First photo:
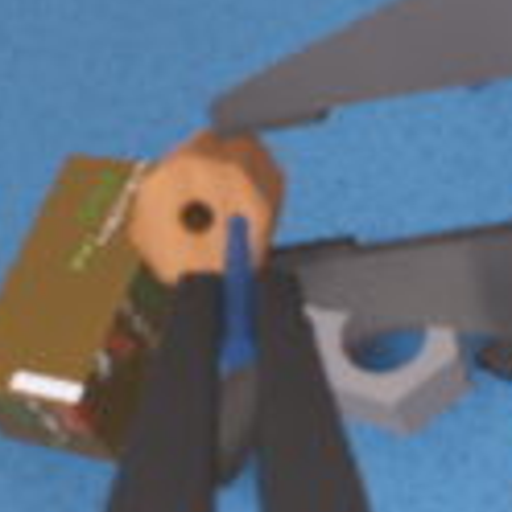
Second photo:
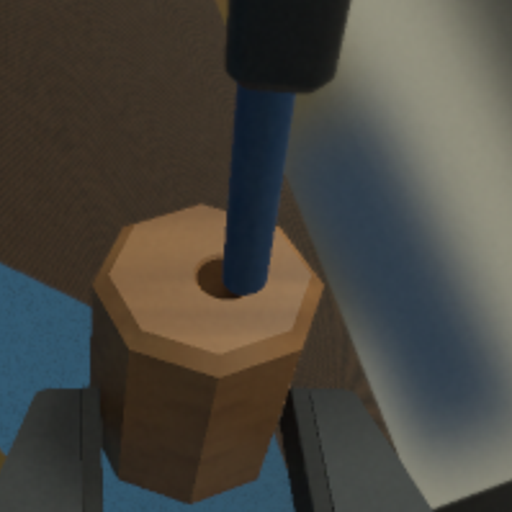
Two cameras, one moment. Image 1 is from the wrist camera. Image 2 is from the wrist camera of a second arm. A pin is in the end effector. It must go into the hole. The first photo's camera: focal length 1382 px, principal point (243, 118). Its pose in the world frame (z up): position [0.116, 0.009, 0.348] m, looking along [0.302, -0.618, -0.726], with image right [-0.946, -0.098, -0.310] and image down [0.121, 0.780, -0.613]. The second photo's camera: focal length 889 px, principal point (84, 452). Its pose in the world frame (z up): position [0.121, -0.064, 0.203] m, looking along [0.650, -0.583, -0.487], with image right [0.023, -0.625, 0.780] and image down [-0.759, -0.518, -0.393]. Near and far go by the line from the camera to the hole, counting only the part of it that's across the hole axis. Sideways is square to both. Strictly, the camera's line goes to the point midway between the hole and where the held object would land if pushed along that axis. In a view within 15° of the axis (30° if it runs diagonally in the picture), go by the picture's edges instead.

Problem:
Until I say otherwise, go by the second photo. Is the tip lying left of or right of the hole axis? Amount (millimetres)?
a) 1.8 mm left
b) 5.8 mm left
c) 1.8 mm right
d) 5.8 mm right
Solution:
c
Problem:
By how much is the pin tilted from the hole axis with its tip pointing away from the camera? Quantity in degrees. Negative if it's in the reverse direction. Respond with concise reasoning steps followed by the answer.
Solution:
If it were straight, the pin would be seen about 45° from end-on
It's seen about 37° from end-on
Its back end leans 45 - 37 = 8° toward the camera, so its tip points away from the camera
Answer: 8
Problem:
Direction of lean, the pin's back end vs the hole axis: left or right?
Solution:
Left
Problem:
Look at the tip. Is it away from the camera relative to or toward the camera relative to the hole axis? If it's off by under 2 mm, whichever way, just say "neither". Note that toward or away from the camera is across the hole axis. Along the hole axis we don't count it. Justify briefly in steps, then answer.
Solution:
The second photo: tip at (244, 276), hole at (225, 276)
The first photo: tip at (237, 225), hole at (196, 218)
Let g be the gap along the axis, d the offset away from the second photo's camera, and s the offset to the right in the second photo
s ≈ 1.8 mm
In the second photo it looks 0.3 mm out along the axis: 0.7 g + 0.71 d - 0.01 s = 0.3
In the first photo it looks 5.8 mm across the axis (right is positive): -0.86 d - 0.5 s = 5.8
Solving: g = 8.4 mm, d = -7.8 mm
Answer: Toward
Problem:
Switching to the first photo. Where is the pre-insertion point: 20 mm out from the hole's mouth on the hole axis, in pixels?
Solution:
(173, 253)
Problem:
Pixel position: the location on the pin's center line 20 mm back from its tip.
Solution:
(237, 273)
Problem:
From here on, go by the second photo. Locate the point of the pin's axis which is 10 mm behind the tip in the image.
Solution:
(253, 200)
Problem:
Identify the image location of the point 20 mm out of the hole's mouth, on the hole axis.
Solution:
(260, 105)
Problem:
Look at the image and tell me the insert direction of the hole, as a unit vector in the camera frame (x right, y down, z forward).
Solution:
[-0.01, 0.54, 0.84]
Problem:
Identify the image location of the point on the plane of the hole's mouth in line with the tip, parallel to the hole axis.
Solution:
(230, 337)
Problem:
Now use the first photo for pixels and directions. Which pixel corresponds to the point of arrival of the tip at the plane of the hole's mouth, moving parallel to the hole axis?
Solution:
(244, 211)
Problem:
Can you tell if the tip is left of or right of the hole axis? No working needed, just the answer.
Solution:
Right
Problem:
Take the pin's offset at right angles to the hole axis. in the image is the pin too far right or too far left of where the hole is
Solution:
too far right
